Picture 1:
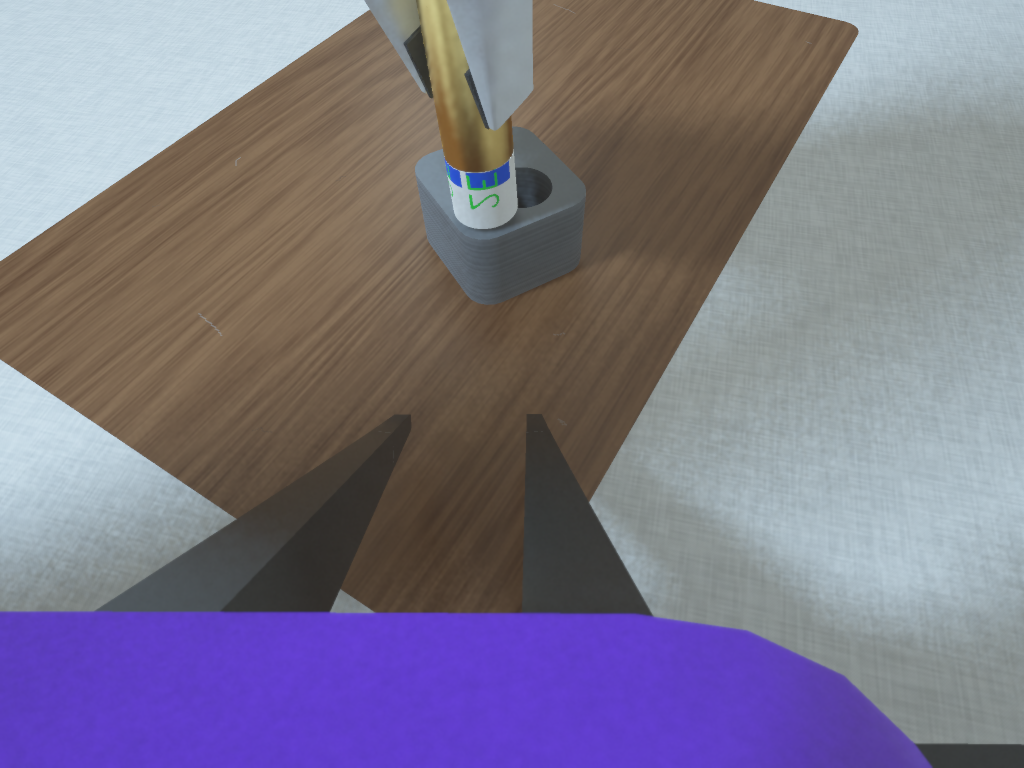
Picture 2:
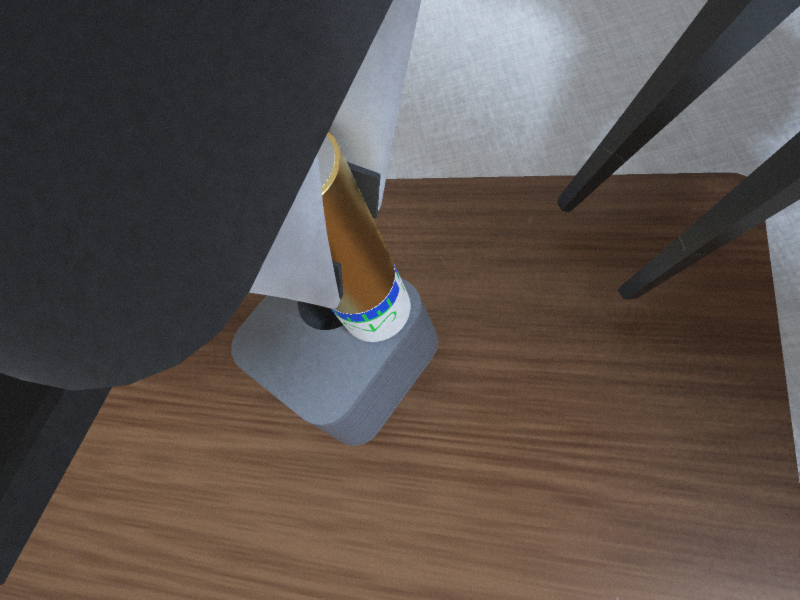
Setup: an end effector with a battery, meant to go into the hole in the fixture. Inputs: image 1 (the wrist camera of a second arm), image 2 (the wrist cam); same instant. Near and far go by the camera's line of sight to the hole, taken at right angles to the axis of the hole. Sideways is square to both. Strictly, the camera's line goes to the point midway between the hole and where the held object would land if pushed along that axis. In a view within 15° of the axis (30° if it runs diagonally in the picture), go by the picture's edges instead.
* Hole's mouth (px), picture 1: [520, 187]
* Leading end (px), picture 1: [485, 207]
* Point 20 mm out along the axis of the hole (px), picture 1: [519, 134]
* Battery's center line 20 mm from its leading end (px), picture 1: [479, 155]
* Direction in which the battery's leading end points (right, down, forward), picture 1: [0.06, 0.55, 0.83]
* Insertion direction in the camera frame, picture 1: [0.02, 0.57, 0.82]
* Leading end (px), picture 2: [376, 309]
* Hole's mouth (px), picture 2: [330, 298]
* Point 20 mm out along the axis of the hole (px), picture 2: [305, 267]
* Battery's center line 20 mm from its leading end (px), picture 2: [358, 280]
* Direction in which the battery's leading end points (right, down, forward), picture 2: [0.20, 0.40, 0.89]
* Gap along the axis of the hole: 1.5 mm
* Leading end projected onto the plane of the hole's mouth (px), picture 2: [377, 311]
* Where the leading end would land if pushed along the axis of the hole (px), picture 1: [486, 211]
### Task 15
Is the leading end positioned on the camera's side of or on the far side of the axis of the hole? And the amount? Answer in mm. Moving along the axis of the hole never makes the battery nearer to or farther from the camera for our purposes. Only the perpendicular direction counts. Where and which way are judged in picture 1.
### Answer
11.5 mm to the camera's side
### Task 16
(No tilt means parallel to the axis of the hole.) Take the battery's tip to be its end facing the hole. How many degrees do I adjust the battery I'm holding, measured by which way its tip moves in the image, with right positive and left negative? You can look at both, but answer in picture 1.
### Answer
-2°
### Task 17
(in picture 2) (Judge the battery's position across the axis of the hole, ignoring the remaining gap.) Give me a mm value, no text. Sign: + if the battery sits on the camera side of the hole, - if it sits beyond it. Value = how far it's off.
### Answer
13.7
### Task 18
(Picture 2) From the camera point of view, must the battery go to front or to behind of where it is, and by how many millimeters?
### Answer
To behind, 13.7 mm
